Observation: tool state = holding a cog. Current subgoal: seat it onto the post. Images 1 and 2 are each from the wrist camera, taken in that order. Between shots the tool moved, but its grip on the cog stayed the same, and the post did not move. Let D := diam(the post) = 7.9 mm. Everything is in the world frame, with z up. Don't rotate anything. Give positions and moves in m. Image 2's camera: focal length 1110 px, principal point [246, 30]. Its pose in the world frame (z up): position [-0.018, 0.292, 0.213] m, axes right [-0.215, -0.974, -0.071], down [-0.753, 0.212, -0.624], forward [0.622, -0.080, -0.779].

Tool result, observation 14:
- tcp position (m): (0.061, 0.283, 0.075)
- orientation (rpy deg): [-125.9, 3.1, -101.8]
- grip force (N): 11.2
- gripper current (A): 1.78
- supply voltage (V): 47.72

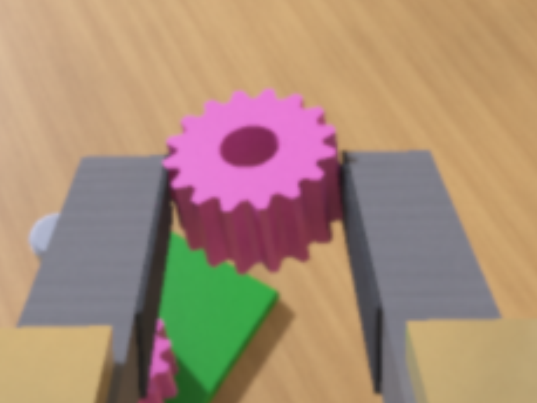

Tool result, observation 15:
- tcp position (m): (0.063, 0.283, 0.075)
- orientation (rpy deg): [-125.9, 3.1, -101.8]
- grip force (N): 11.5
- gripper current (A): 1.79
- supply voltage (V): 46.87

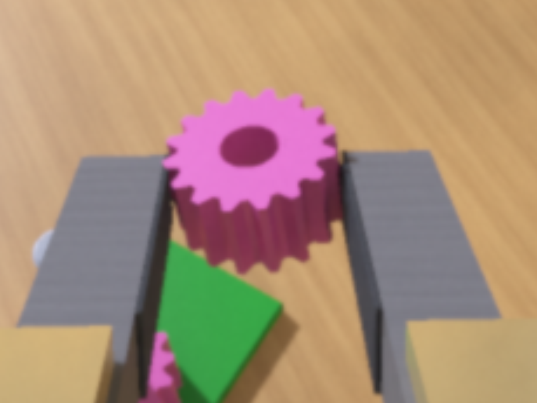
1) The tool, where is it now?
(0.063, 0.283, 0.075)
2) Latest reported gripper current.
1.79 A
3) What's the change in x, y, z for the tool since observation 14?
(0.002, 0.000, 0.000)
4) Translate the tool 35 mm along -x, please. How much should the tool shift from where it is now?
(-0.035, 0.000, 0.000)
